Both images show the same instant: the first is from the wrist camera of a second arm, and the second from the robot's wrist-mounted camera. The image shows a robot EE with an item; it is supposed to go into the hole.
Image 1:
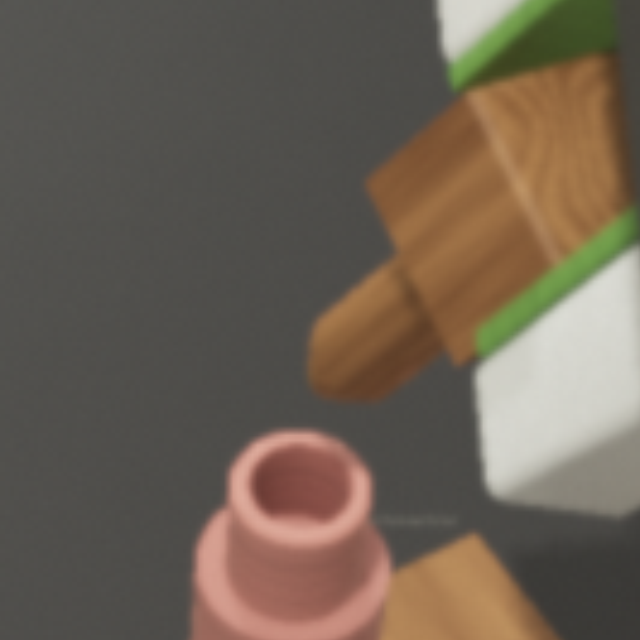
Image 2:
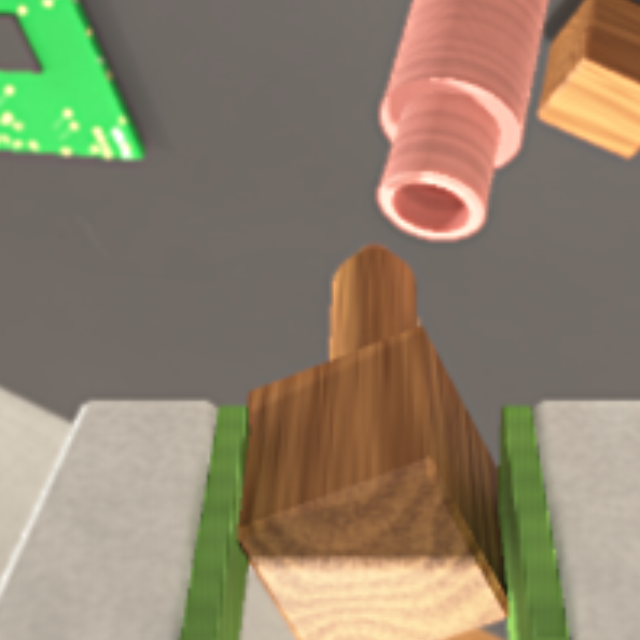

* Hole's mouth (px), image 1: (301, 485)
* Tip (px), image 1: (327, 379)
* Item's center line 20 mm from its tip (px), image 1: (469, 263)
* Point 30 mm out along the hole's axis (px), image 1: (327, 220)
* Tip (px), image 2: (374, 259)
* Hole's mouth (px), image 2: (430, 208)
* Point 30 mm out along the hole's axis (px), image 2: (354, 519)
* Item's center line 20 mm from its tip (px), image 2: (374, 407)
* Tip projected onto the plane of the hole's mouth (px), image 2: (393, 190)
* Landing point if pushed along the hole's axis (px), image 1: (320, 444)

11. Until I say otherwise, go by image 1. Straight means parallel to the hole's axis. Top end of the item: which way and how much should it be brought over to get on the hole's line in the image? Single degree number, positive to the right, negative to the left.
-25°

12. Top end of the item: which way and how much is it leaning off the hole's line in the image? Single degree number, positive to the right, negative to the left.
25°

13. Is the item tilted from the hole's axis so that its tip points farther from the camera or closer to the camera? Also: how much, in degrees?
9° farther

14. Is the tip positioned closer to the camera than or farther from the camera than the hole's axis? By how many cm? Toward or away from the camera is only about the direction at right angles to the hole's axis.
0.4 cm farther

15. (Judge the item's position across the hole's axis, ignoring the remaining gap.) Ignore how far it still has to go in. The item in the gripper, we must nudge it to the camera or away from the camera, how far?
To the camera, 4 mm.

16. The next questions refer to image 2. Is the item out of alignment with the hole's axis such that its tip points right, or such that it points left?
Left
